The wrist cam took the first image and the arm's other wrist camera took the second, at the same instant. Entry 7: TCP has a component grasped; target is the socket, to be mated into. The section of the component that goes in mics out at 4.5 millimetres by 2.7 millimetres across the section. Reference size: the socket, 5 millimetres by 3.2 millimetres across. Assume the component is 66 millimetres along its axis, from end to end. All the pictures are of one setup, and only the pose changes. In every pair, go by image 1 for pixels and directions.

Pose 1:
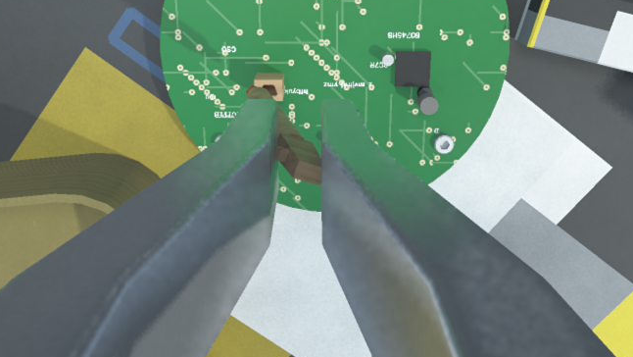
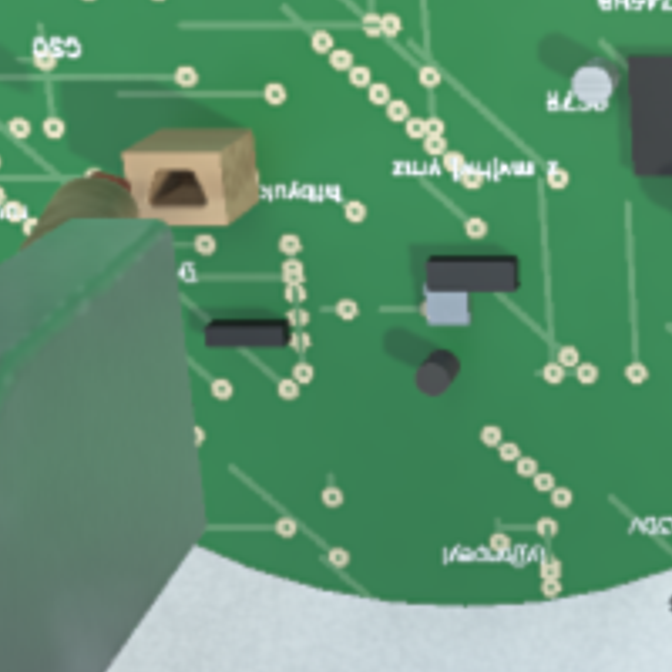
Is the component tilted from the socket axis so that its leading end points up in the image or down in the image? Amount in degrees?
0°
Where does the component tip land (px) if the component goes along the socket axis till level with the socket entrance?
(256, 86)
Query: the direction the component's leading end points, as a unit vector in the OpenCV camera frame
[-0.25, -0.30, 0.92]

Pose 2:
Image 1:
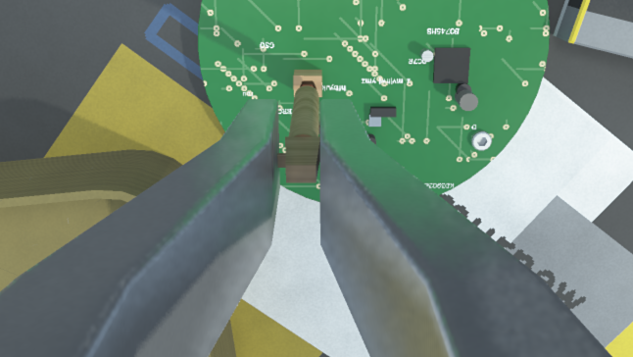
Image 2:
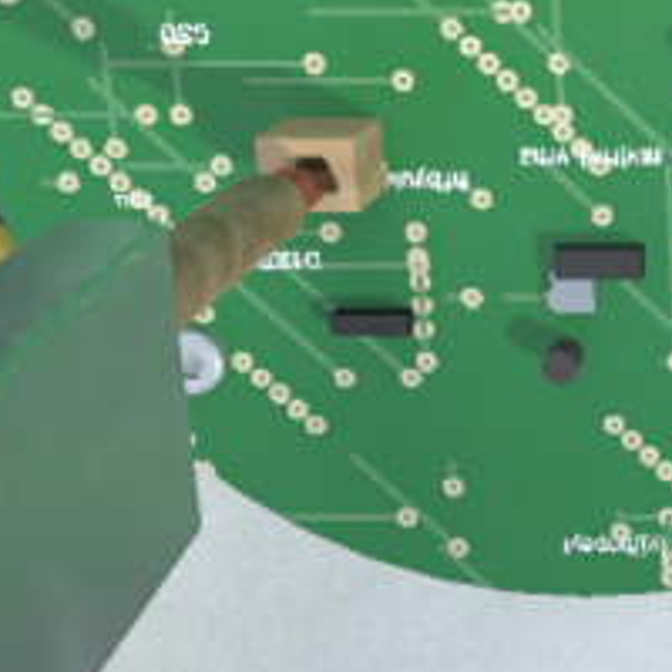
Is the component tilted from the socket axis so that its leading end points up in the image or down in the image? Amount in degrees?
0°
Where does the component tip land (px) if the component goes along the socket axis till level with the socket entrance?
(307, 86)
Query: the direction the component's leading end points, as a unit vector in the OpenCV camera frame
[0.00, -0.31, 0.95]

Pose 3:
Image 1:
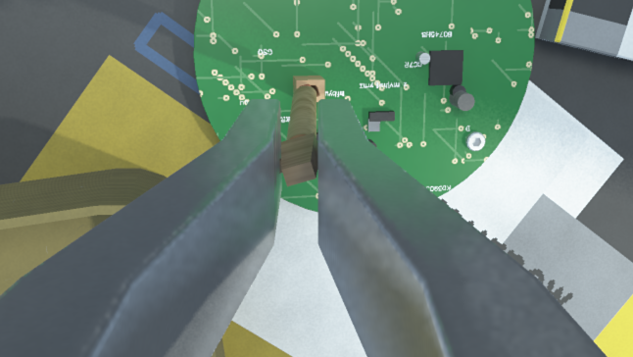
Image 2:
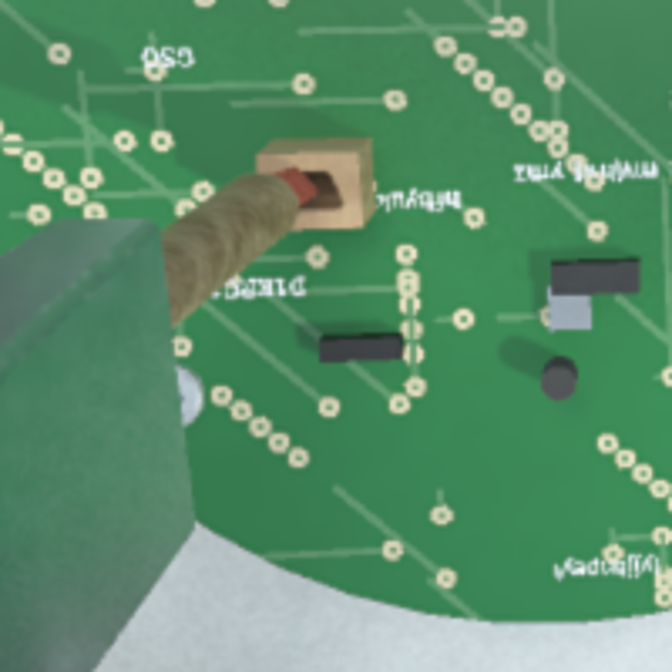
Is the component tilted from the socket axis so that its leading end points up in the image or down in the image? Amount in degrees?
Up, 4°
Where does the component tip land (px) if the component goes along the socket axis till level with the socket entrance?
(305, 89)
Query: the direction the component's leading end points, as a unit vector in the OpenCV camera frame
[0.00, -0.31, 0.95]
